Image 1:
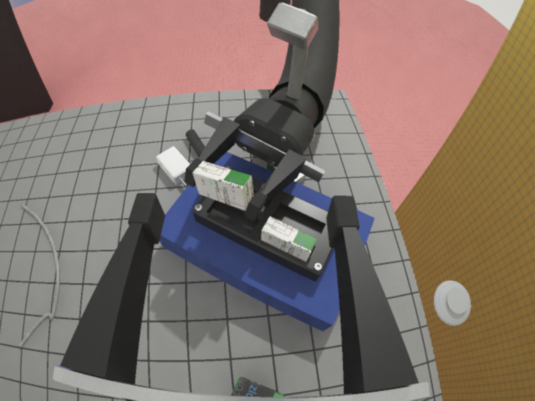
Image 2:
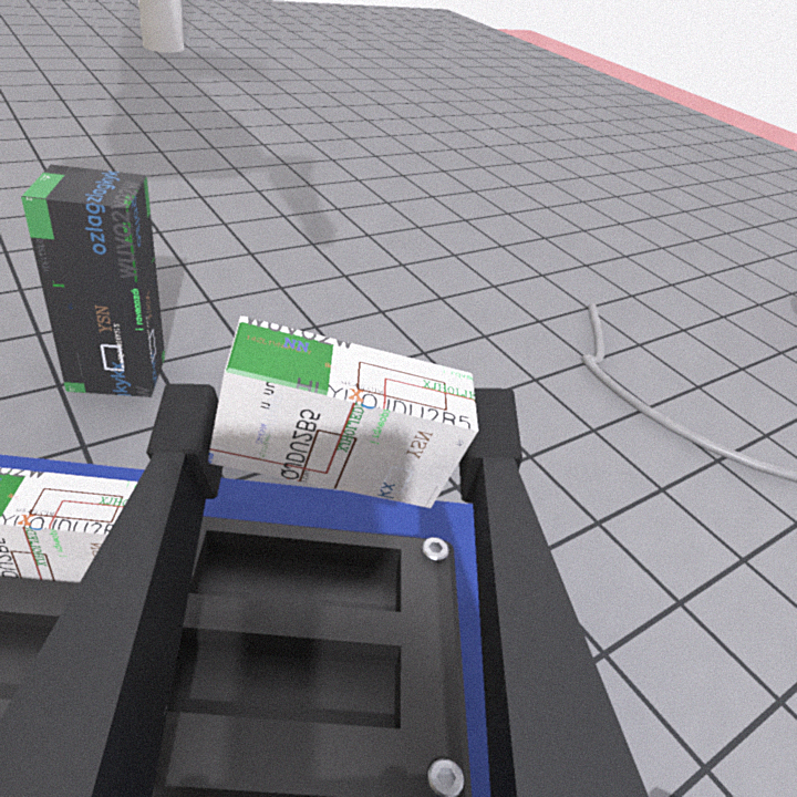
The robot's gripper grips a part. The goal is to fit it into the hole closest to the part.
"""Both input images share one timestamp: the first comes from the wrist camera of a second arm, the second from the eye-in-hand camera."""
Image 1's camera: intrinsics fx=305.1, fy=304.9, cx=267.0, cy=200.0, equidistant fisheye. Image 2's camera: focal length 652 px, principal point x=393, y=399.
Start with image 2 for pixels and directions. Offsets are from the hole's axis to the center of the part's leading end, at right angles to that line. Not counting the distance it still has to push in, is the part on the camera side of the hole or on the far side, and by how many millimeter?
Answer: On the far side, 2.9 mm.
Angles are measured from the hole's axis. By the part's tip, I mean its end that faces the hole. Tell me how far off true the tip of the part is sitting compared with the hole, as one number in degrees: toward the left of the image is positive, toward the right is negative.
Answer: 10°
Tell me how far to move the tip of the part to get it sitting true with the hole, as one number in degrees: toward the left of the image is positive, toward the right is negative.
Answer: -10°
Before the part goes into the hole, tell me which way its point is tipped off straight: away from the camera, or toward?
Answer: Away
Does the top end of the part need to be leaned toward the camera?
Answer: No
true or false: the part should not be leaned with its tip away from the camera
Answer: true
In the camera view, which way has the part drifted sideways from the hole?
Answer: To the right
